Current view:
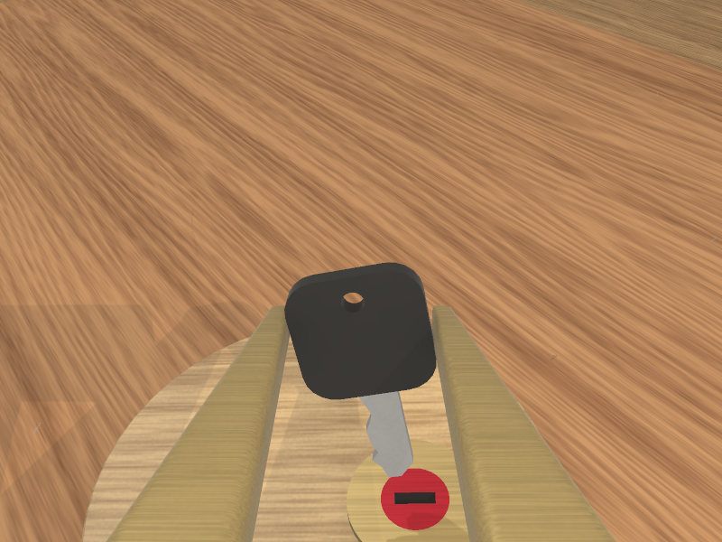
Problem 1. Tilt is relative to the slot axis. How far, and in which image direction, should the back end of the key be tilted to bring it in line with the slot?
8° to the right
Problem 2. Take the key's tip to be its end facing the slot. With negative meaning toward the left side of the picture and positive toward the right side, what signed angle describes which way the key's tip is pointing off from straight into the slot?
+8°
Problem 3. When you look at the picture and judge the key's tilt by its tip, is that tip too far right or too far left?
The tip is too far right.
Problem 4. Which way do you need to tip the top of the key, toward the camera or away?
toward
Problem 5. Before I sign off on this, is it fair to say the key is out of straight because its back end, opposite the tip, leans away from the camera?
Yes
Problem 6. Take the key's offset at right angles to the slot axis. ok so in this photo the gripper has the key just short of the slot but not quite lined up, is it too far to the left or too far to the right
too far to the left
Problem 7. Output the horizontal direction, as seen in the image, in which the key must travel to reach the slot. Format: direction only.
right
